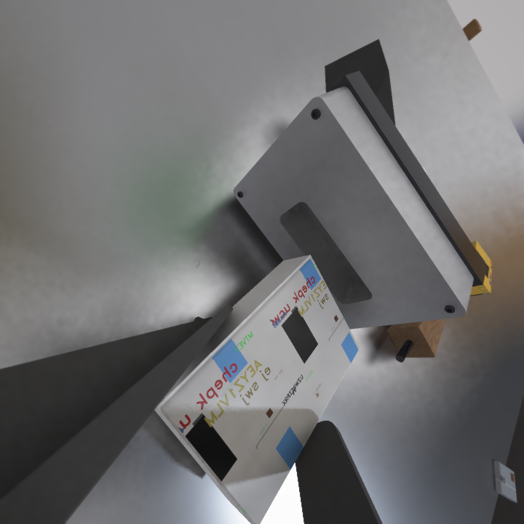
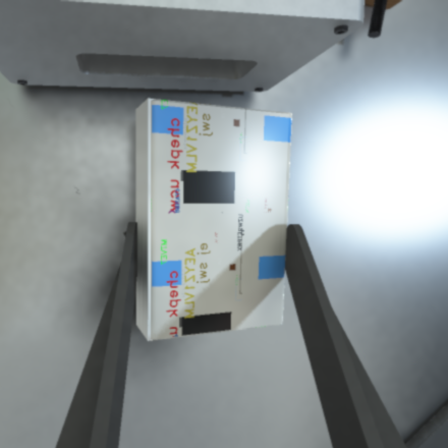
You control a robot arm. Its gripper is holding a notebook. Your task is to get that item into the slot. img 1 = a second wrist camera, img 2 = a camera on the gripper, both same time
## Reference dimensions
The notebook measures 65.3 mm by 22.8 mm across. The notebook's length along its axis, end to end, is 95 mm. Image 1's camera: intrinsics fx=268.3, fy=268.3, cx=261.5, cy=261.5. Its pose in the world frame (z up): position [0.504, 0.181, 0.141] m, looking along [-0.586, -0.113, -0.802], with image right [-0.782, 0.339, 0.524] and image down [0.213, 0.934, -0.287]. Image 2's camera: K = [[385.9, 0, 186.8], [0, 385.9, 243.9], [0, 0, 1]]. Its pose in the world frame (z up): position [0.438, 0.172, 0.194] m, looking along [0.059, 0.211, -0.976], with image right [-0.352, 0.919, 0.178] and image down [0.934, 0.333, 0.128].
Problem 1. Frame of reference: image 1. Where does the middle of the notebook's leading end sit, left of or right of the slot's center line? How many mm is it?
right, 15.8 mm

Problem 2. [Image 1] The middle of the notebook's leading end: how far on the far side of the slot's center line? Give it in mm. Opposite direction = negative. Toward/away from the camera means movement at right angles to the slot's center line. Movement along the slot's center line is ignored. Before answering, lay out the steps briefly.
Image 1: leading end at (321, 305), slot at (324, 256)
Image 2: leading end at (215, 111), slot at (167, 67)
Let g be the gap along the axis, d the offset away from image 1's camera, and s the offset to the right in image 1
s ≈ 15.8 mm
In image 1 it looks 22.3 mm out along the axis: 0.7 g + 0.71 d - 0.05 s = 22.3
In image 2 it looks 17.1 mm out along the axis: 0.96 g + 0.28 d - 0.08 s = 17.1
Solving: g = 13.5 mm, d = 19.2 mm
Answer: 19.2

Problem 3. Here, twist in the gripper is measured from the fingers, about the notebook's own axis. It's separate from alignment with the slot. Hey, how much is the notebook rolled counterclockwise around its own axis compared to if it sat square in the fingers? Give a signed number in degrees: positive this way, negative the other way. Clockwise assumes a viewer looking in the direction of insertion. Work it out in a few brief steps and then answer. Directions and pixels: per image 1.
Across its leading end, its midline runs from (296, 258) to (344, 347)
Square in the fingers, that would run from (285, 263) to (358, 347)
So it's rolled about 19° clockwise
Answer: -19

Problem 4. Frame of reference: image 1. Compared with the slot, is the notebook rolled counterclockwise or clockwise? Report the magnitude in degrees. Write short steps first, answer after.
Across its leading end, its midline runs from (296, 258) to (344, 347)
Matched to the slot, that would run from (289, 260) to (352, 347)
So it's rolled about 10° clockwise
Answer: clockwise, 10 deg

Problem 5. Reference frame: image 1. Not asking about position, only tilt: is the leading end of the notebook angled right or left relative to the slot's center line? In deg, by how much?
right, 2 deg

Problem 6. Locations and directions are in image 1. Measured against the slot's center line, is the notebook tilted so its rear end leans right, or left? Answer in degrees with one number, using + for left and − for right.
2
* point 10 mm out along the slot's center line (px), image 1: (315, 266)
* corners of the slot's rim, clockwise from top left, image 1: (276, 218), (303, 199), (375, 298), (341, 305)
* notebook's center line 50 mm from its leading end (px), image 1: (270, 370)
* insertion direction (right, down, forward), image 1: [0.60, -0.55, 0.59]
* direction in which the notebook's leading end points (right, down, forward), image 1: [0.62, -0.52, 0.59]
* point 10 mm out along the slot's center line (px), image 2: (167, 94)
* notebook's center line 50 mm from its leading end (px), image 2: (213, 227)
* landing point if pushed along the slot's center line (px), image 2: (215, 78)
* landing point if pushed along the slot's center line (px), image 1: (332, 290)

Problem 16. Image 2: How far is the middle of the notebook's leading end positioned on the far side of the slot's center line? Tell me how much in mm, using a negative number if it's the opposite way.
15.3

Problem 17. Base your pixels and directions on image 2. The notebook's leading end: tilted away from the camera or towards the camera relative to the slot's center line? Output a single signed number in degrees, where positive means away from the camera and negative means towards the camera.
0
